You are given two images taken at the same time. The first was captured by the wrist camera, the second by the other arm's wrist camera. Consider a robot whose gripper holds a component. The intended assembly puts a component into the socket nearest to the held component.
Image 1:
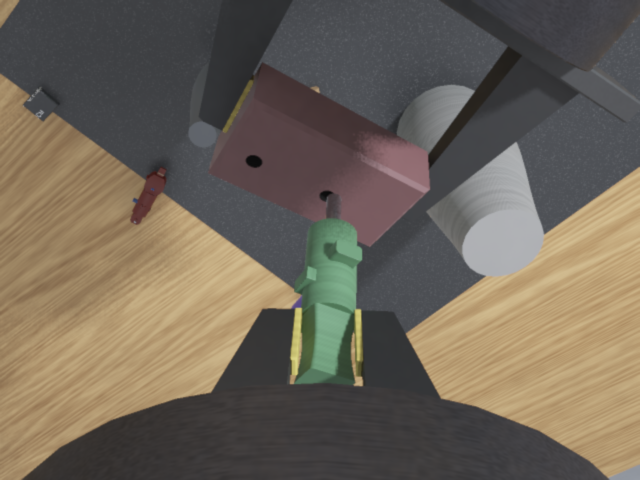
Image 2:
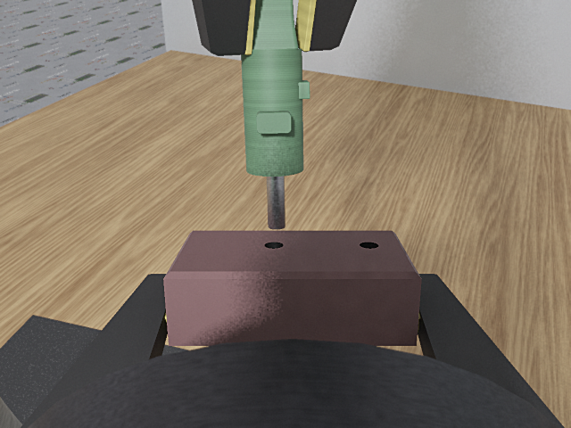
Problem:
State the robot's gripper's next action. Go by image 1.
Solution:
Shift the component 1.8 mm to the left and 5.5 mm further from the camera. Then slide it straight in.
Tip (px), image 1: [334, 198]
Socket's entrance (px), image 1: [327, 196]
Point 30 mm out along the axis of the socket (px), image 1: [318, 287]
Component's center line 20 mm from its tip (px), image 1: [331, 260]
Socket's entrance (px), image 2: [273, 245]
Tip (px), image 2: [276, 227]
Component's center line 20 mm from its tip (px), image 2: [273, 132]
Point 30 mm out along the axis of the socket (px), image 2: [272, 109]
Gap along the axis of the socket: 6.2 mm
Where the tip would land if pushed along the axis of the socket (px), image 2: [277, 254]
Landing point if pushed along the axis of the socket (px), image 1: [335, 181]
